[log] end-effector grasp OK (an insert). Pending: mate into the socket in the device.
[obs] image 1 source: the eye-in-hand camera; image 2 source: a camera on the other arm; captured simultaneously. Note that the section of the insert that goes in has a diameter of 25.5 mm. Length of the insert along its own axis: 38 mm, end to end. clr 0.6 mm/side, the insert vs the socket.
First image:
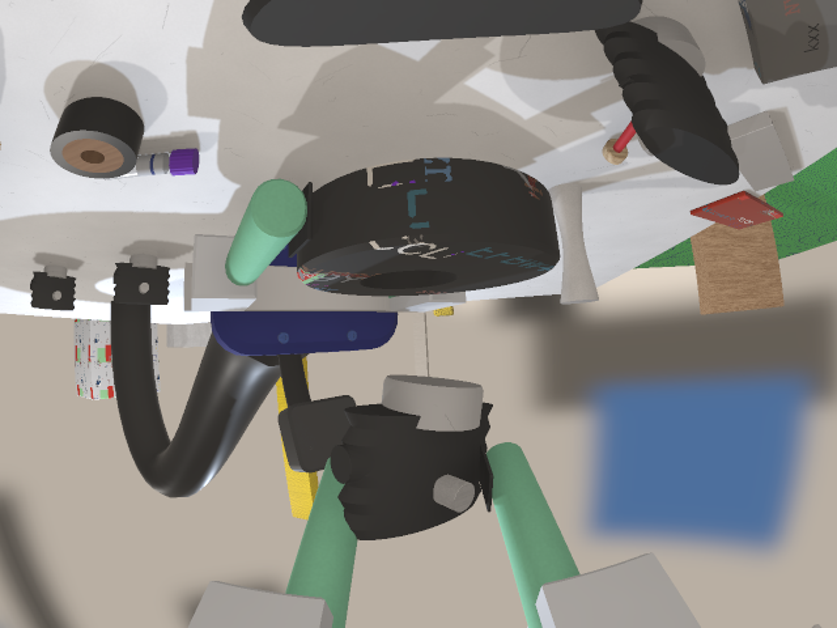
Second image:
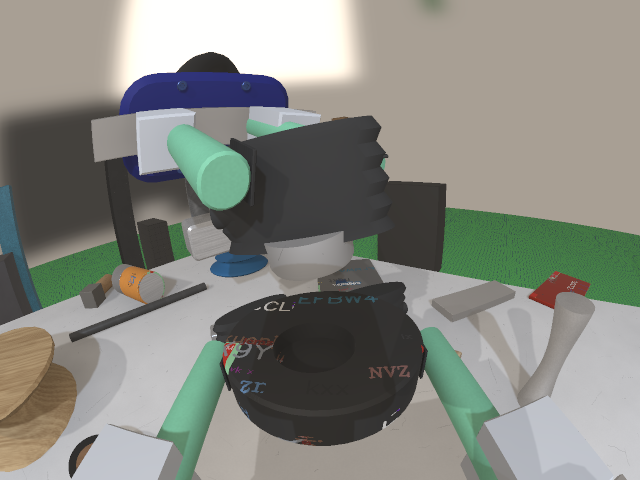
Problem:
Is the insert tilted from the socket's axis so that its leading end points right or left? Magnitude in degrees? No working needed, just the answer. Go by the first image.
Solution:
Right, 10°
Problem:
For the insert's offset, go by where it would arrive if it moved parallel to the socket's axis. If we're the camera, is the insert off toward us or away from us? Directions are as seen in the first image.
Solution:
toward us
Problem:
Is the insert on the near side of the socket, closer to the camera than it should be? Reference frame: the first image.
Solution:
Yes
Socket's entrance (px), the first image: [408, 280]
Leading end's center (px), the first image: [434, 381]
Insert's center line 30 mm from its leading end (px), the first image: [421, 490]
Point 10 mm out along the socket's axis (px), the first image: [411, 317]
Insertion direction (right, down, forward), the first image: [-0.06, -0.99, 0.08]
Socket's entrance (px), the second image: [314, 344]
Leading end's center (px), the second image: [312, 259]
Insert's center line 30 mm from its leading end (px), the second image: [289, 159]
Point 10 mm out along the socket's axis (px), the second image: [311, 318]
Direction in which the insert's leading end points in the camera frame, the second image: [0.19, 0.91, 0.36]
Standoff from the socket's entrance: 27 mm
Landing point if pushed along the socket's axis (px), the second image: [317, 333]
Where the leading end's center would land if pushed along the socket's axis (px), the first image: [427, 276]
